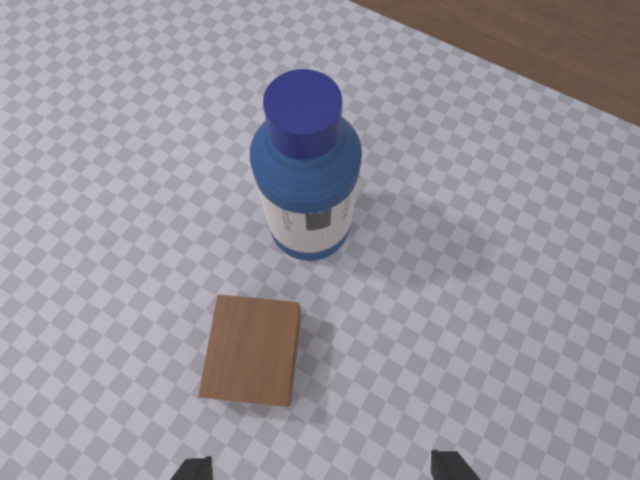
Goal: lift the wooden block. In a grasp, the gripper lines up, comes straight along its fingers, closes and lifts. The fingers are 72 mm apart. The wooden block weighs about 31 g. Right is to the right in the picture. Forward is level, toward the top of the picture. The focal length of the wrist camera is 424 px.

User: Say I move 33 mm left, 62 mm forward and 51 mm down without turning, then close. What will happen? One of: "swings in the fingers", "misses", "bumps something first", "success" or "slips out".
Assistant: success

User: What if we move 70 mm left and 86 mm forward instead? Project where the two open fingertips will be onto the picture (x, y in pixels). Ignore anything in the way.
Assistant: (57, 226) and (236, 221)
